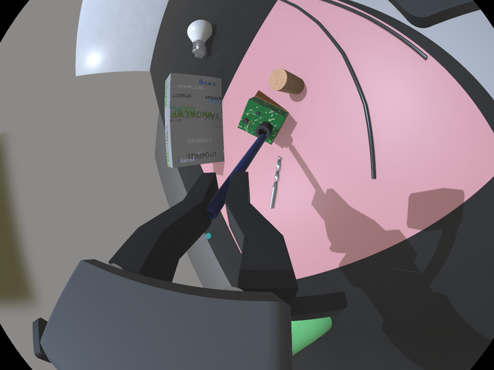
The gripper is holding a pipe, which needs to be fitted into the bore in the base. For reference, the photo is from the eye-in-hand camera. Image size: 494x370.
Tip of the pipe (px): (262,137)
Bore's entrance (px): (262,132)
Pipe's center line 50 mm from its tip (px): (246,160)
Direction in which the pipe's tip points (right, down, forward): [0.30, -0.56, 0.77]
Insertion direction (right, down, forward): [0.30, -0.56, 0.77]
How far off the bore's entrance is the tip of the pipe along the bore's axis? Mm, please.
Unclear at this size: about 2 to 22 mm. A closer look would settle it.
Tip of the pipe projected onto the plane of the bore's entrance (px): (264,135)
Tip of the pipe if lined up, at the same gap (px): (260,134)
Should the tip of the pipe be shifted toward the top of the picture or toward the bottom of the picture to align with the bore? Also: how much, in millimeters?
Up, 2.4 mm
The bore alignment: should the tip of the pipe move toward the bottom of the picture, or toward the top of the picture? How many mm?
Up, 2.4 mm
